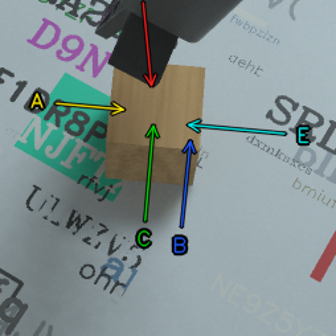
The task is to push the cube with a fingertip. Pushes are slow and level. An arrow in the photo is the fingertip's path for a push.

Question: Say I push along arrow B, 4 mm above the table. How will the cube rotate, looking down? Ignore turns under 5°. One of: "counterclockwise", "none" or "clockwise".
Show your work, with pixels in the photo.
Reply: The push goes from (181, 226) to (190, 141).
In the photo, it goes mostly up.
The center of mass is at (154, 123). Projected to the push's height, it's at (152, 138).
The push's line passes right of the center of mass.
Pushing up, right of the center of mass, turns it counterclockwise.
Answer: counterclockwise
